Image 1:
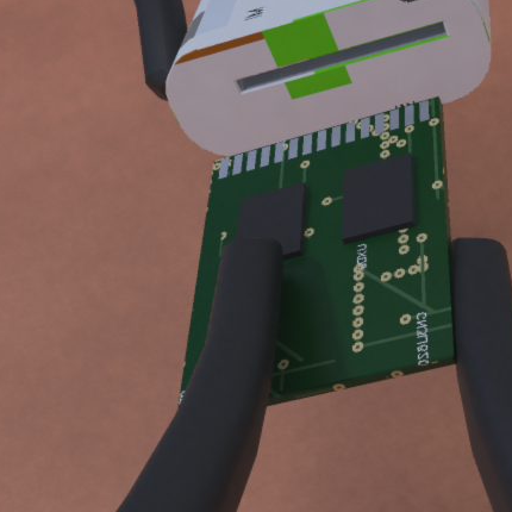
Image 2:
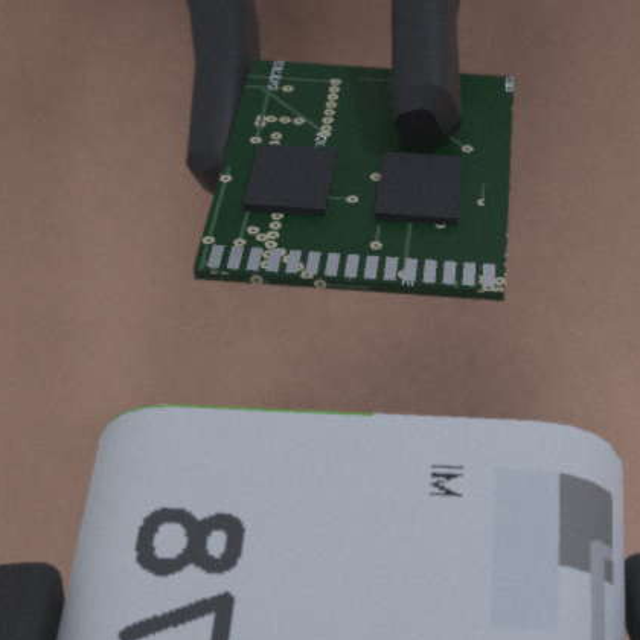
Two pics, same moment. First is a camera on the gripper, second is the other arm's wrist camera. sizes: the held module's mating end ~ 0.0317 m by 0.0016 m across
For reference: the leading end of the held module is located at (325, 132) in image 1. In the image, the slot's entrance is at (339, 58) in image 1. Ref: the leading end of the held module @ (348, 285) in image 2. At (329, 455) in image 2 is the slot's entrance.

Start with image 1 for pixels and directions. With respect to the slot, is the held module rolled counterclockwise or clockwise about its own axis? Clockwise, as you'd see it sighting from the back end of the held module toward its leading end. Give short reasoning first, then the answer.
Across its leading end, its midline runs from (216, 163) to (440, 99)
Matched to the slot, that would run from (215, 161) to (441, 102)
So it's rolled about 2° counterclockwise
=> Counterclockwise

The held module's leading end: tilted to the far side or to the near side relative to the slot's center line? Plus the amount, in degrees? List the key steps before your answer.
If it were straight, the held module would be seen about 33° from end-on
It's seen about 43° from end-on
Its back end leans 43 - 33 = 10° to the far side, so its leading end points to the near side
=> Near side, 10°

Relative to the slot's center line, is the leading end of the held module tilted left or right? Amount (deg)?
Left, 5°

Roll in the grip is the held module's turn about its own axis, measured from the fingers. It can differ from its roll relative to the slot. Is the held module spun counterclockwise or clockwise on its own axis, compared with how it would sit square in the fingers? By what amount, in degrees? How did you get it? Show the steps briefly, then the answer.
Across its leading end, its midline runs from (216, 163) to (440, 99)
Square in the fingers, that would run from (203, 131) to (447, 133)
So it's rolled about 22° counterclockwise
=> Counterclockwise, 22°

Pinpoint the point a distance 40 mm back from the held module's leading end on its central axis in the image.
(313, 392)

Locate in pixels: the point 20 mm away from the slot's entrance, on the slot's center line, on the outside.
(326, 131)

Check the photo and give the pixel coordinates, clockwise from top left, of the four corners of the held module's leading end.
(214, 159), (438, 95), (442, 103), (219, 167)

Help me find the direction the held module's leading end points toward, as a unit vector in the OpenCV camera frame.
[-0.02, -0.73, 0.69]

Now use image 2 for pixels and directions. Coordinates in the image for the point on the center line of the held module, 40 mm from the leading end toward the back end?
(382, 73)

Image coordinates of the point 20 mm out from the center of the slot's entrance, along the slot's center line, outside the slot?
(348, 288)

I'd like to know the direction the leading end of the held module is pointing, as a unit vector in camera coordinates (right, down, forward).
[-0.07, 0.73, -0.68]

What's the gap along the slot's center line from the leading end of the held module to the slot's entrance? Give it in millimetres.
20.3 mm

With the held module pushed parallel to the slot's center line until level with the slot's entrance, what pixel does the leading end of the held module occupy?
(329, 455)

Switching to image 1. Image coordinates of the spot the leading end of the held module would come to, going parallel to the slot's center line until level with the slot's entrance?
(339, 58)
